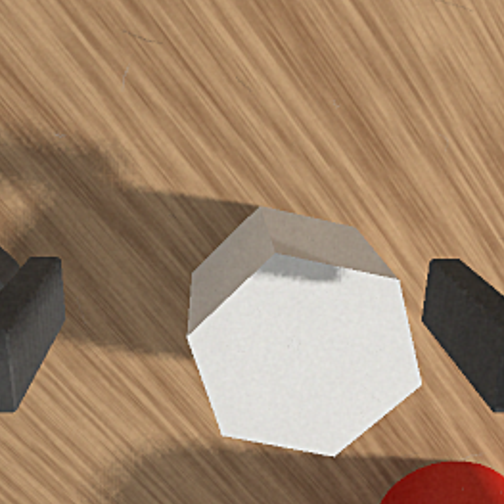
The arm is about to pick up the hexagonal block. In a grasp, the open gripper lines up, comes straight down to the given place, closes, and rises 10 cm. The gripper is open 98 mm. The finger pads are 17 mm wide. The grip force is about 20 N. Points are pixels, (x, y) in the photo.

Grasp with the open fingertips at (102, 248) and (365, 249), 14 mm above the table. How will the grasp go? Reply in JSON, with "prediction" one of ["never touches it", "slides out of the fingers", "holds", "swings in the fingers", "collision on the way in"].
{"prediction": "collision on the way in"}
